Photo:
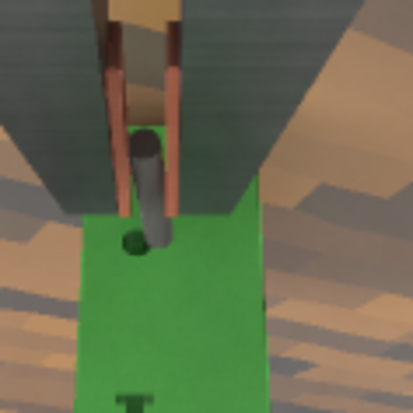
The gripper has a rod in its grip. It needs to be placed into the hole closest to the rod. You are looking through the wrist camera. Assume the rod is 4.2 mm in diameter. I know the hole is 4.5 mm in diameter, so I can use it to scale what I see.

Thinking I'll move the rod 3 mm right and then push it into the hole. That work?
Not yet. That move goes the wrong way. Tilt the rod's back end 3° right and 3° away from the camera, pivoting on its tip. Shift the rod 3 mm left. Then slide it straight in.
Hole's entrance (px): (137, 242)
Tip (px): (159, 236)
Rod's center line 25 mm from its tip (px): (146, 158)
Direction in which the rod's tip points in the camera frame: [0.06, 0.43, 0.90]
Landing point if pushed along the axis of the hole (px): (159, 243)
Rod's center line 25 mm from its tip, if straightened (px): (157, 147)
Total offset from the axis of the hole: 3 mm
